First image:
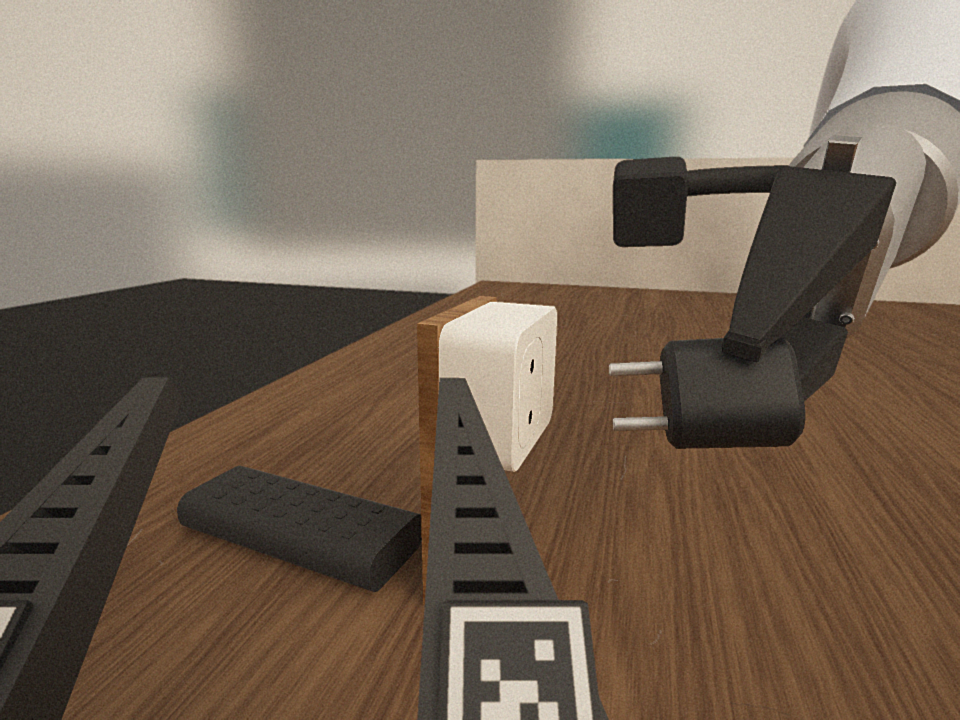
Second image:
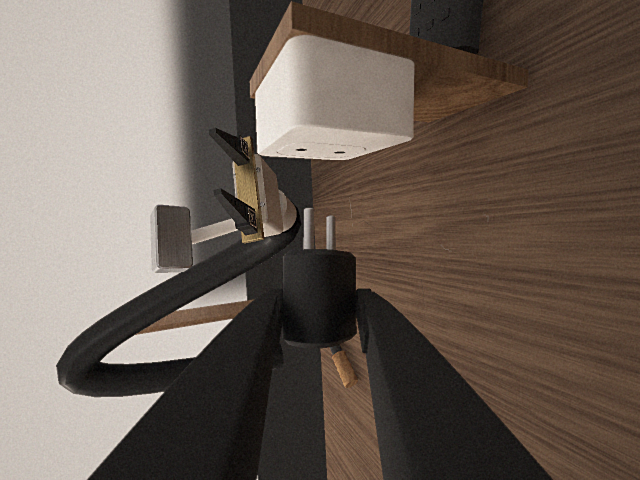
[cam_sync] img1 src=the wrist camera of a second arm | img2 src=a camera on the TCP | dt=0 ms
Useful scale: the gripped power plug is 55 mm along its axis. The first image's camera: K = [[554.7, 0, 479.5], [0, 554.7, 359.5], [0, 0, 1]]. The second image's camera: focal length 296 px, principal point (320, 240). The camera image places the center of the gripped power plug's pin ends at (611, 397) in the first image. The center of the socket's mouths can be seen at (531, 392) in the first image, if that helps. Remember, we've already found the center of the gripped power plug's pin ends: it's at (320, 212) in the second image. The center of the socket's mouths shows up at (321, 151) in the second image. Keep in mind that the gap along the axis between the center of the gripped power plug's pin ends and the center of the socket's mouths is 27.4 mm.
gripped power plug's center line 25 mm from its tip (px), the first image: (688, 394)
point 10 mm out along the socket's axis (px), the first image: (559, 395)
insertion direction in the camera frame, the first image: [-0.94, -0.11, 0.34]
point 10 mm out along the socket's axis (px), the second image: (321, 174)
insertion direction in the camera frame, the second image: [-0.02, -0.99, -0.11]
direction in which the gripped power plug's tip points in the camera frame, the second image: [0.00, -0.99, 0.12]
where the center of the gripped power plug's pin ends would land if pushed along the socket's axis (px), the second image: (319, 150)
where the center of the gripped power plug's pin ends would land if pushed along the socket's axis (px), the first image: (532, 386)
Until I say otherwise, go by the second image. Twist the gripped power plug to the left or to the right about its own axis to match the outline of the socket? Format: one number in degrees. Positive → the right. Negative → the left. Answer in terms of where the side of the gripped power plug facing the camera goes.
-34.0
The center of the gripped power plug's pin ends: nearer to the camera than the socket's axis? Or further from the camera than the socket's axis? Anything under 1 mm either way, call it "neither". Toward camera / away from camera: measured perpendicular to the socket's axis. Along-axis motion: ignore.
nearer
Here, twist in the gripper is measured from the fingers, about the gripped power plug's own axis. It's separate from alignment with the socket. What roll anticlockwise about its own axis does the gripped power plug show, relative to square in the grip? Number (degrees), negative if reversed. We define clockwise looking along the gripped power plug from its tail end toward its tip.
31.4
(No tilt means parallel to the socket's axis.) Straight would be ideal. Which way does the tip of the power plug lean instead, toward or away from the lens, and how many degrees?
Away from the lens, 13.0°
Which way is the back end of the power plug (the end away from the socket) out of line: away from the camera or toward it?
Toward it
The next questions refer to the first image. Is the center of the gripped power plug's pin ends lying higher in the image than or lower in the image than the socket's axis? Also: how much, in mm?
1.9 mm higher
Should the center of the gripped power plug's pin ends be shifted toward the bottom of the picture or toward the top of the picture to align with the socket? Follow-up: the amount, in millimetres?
1.9 mm down
